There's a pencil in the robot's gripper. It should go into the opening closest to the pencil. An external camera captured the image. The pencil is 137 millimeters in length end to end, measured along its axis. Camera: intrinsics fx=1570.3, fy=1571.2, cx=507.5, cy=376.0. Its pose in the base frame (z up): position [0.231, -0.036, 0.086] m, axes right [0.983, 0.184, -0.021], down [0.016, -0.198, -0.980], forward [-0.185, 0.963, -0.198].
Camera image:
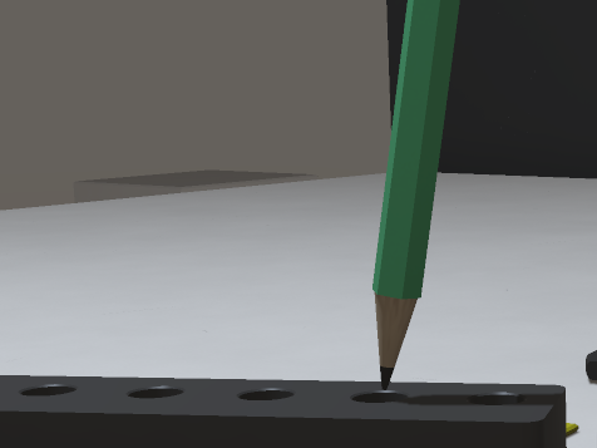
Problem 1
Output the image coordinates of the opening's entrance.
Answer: (379, 396)
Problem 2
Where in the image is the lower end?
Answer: (384, 389)
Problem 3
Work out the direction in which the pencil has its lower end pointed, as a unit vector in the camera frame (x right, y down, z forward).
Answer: [-0.14, 0.96, 0.24]
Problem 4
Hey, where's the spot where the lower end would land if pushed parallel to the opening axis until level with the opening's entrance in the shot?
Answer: (384, 400)
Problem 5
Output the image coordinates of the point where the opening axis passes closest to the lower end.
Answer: (379, 385)
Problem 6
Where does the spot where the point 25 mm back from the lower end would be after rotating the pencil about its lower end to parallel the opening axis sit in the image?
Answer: (379, 258)
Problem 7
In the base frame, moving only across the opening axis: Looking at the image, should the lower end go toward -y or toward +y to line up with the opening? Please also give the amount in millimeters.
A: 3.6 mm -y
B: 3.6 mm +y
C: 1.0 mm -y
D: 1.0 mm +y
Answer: B
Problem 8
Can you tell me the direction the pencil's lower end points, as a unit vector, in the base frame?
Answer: [-0.17, 0.02, -0.99]
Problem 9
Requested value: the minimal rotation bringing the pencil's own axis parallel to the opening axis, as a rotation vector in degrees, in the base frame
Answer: [-1, -10, 0]
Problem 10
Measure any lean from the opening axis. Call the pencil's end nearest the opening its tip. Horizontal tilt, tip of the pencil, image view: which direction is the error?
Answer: Left
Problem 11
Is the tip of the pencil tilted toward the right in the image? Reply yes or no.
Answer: no
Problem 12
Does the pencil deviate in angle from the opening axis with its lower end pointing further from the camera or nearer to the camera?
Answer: Further
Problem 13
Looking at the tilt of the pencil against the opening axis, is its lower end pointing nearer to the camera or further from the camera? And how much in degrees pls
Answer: Further, 3.5°
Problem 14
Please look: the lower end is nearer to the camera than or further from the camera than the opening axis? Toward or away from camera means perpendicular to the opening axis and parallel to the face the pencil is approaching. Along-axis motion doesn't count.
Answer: Nearer
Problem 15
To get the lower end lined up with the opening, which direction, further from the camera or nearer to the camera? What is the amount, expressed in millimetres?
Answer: Further, 4.0 mm
